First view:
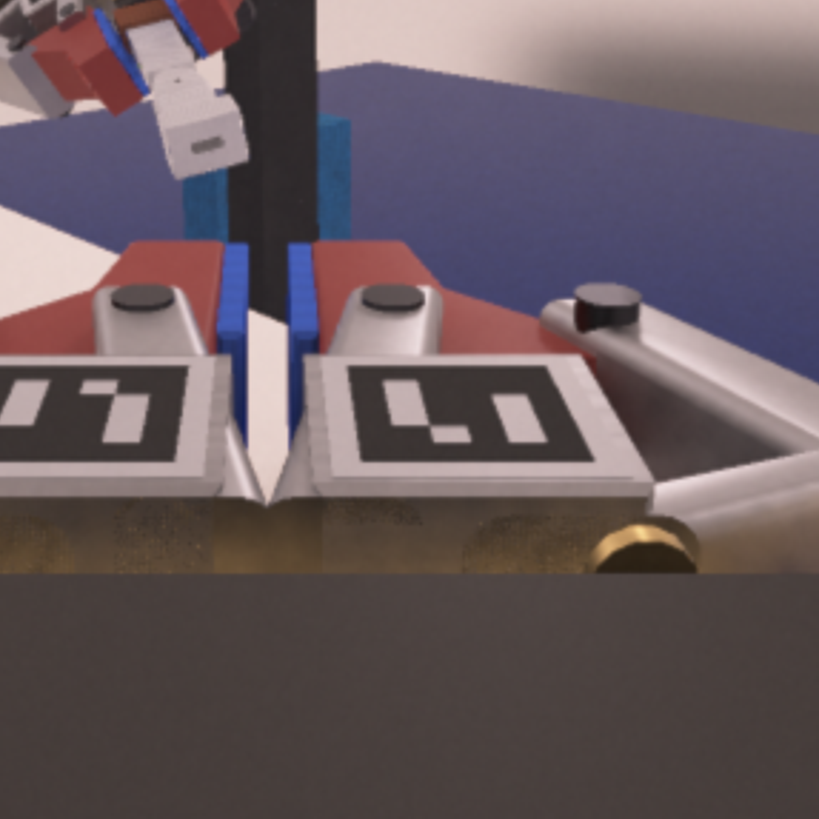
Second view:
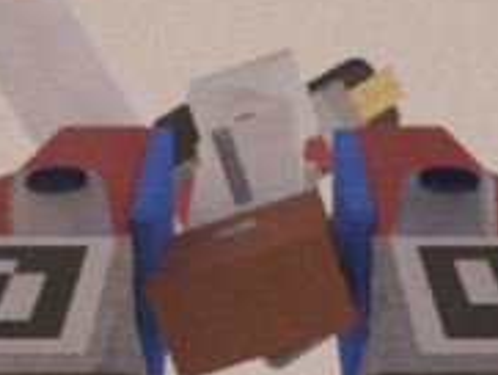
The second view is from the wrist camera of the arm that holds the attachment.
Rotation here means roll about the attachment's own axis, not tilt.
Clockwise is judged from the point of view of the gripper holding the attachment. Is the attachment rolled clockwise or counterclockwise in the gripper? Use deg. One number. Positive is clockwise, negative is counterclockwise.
-18.8
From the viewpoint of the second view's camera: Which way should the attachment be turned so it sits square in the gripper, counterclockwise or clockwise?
clockwise
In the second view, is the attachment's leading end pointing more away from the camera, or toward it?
away
